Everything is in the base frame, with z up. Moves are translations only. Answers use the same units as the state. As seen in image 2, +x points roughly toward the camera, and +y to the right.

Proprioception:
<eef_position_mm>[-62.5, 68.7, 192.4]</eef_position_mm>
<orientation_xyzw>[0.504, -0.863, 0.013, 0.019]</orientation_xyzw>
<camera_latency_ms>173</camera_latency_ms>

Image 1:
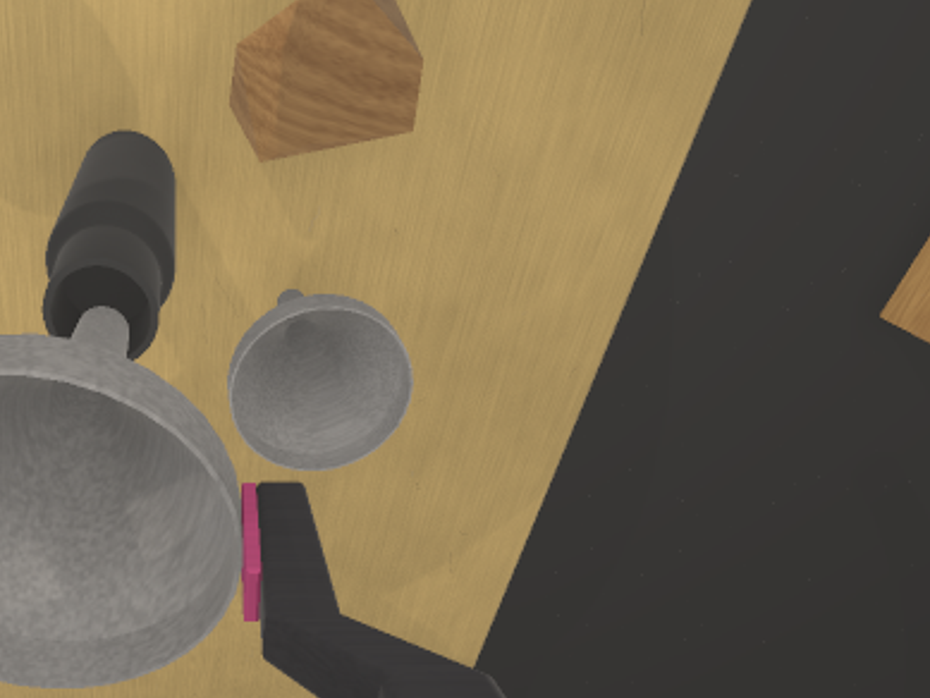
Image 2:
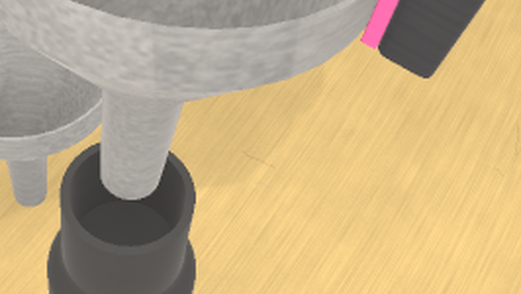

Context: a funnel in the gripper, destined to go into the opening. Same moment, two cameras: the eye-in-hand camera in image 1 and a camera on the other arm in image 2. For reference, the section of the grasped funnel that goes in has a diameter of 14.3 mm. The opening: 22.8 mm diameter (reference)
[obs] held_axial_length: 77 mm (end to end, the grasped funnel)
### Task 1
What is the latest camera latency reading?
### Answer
173 ms
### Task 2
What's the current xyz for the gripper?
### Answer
[-62.5, 68.7, 192.4]
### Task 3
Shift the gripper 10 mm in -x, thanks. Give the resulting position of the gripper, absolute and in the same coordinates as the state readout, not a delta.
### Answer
[-72.5, 68.7, 192.4]
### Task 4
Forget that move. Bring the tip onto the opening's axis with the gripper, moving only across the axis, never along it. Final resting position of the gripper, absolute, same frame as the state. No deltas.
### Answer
[-60.5, 68.5, 192.4]
